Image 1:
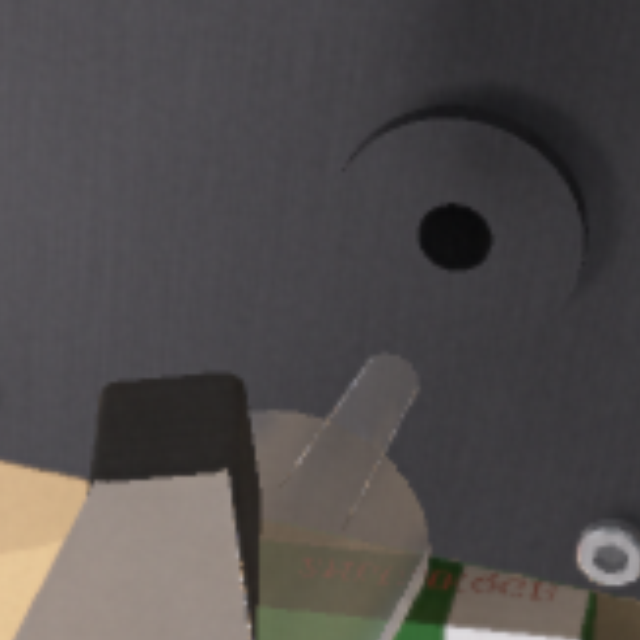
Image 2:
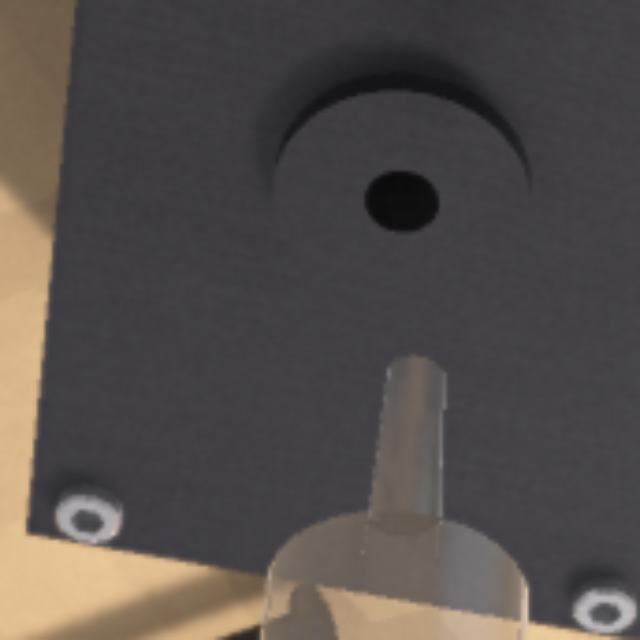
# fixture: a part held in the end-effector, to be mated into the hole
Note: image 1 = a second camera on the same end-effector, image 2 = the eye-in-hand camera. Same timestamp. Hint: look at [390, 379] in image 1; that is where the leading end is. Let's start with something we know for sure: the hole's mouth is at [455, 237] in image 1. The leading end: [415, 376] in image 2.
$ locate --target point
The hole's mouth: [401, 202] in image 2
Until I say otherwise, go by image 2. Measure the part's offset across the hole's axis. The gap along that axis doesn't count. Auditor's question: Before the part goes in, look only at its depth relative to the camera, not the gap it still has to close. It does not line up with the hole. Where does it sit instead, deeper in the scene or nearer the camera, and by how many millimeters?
Deeper in the scene, 1.4 mm
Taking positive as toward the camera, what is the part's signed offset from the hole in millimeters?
-1.4 mm
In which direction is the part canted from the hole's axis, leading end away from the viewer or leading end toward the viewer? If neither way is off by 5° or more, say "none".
Toward
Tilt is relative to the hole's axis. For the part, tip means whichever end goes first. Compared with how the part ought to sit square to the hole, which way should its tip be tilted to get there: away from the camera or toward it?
Away from the camera
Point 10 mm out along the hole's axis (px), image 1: [431, 300]
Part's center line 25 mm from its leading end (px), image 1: [273, 570]
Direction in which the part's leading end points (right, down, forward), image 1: [0.32, -0.58, 0.75]
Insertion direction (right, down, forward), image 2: [0.04, -0.77, 0.63]
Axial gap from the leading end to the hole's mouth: 18.1 mm
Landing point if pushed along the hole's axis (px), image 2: [428, 219]
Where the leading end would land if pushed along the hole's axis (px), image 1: [436, 261]
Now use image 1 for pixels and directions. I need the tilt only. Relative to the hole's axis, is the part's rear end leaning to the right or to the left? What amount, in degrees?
Left, 6°
